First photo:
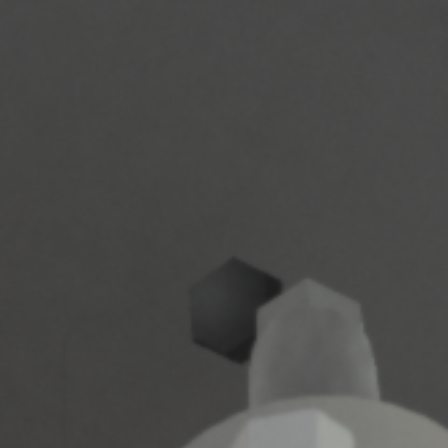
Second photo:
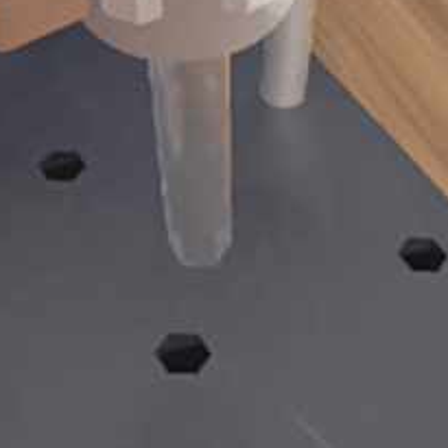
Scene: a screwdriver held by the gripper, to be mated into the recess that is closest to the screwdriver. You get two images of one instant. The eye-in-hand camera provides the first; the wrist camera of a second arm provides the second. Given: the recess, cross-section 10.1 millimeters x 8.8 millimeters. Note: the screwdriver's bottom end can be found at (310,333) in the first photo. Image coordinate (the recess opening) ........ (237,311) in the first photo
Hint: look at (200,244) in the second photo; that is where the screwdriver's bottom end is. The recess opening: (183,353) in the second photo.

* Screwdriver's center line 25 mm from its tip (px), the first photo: (315,423)
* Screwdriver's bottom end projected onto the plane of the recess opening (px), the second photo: (195,348)
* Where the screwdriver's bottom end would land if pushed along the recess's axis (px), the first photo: (263,308)

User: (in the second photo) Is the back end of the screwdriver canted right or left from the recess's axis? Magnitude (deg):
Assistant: Left, 3 deg

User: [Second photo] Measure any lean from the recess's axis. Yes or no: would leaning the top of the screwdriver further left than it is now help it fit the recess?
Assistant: no
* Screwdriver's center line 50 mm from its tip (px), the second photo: (187,33)

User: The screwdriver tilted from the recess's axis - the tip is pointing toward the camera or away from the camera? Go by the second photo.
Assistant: Away
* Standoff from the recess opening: 27 mm

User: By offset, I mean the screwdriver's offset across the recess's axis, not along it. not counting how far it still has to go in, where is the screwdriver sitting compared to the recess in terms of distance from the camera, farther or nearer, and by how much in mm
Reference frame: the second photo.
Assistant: farther, 1 mm

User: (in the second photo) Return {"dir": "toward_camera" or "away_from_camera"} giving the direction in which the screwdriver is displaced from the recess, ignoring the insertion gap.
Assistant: {"dir": "away_from_camera"}

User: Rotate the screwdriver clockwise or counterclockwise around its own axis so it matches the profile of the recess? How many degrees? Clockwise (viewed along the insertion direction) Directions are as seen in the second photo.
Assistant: 0 deg
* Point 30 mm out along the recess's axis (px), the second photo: (186,237)
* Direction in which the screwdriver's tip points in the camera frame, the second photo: [0.02, 0.43, 0.90]
